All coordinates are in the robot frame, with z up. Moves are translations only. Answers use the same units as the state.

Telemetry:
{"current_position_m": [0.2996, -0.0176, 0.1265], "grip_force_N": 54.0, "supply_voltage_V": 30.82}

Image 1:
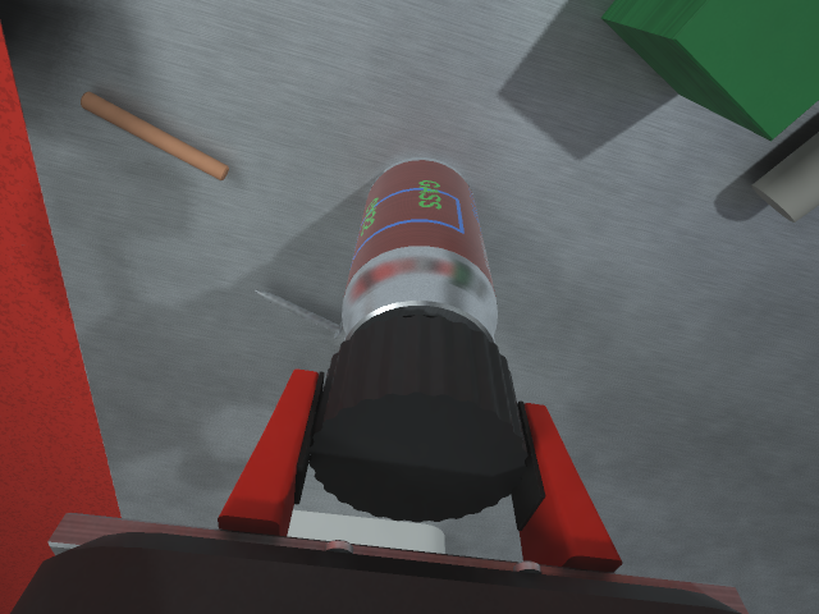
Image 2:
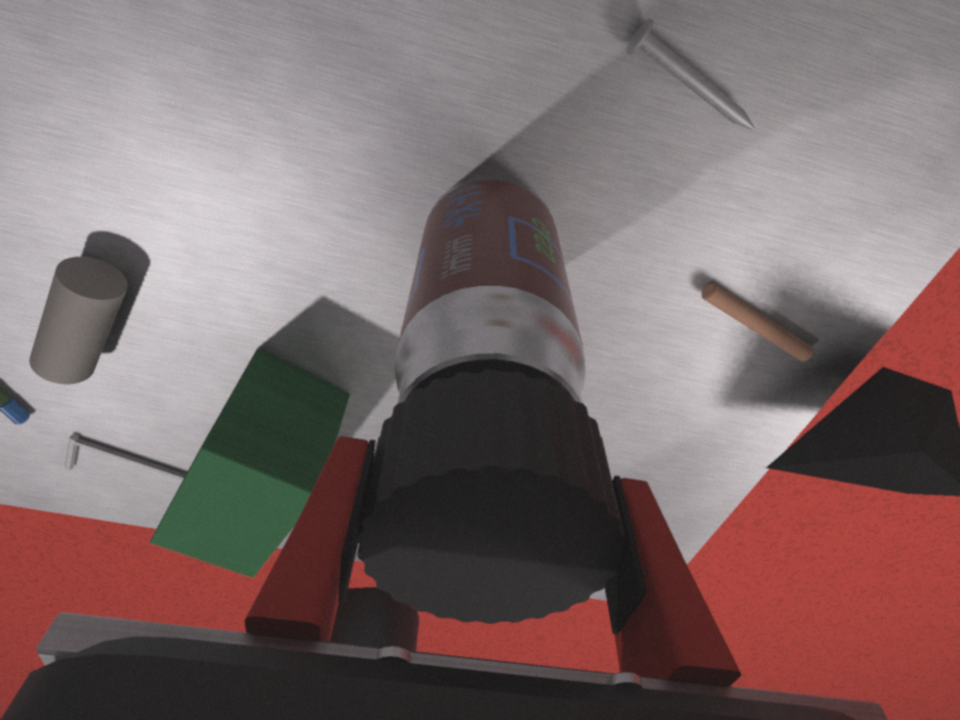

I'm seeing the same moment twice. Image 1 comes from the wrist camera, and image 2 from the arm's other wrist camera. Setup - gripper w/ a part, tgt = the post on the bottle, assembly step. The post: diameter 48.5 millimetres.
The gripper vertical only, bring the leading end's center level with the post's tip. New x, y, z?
[0.2996, -0.0176, 0.1176]
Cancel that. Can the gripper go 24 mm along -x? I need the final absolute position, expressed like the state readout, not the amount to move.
[0.2756, -0.0176, 0.1265]
